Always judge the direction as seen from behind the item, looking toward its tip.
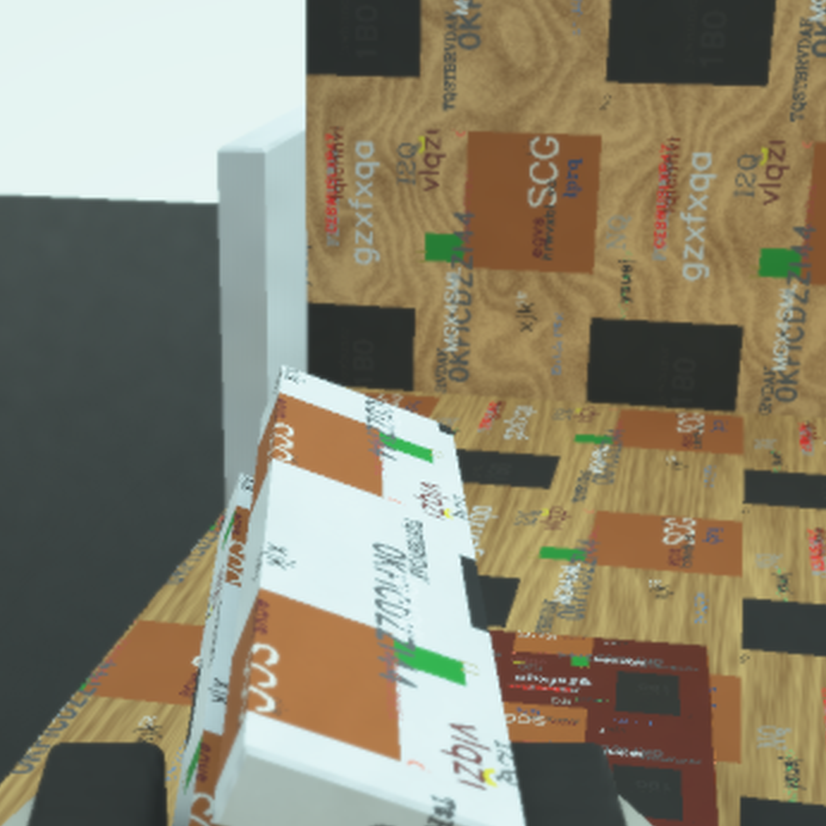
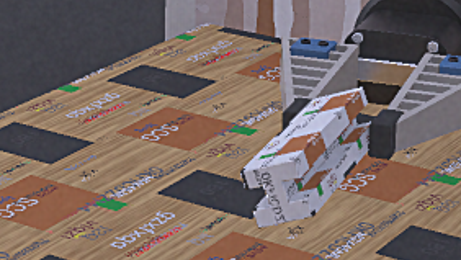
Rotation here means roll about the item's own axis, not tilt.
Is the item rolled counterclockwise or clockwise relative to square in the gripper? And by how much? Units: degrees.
21° clockwise
